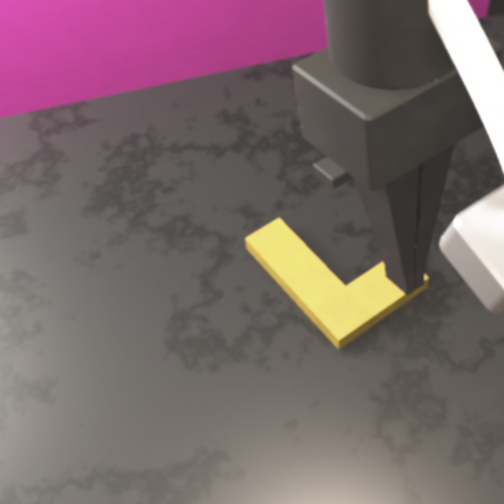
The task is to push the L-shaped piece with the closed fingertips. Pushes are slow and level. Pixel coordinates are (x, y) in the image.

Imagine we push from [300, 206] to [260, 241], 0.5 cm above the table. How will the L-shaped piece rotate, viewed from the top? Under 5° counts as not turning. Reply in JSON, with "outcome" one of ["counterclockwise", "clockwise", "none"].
{"outcome": "counterclockwise"}
